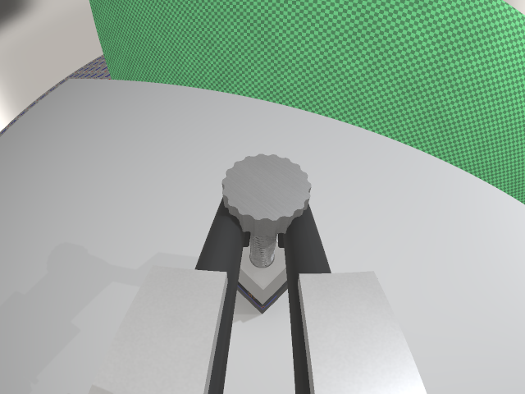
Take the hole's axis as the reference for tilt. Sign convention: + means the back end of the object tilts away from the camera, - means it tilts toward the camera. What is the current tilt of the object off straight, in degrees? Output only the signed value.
+2
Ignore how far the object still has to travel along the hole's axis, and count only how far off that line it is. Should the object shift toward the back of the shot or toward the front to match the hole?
Toward the back
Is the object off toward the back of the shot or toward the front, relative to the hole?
Toward the front
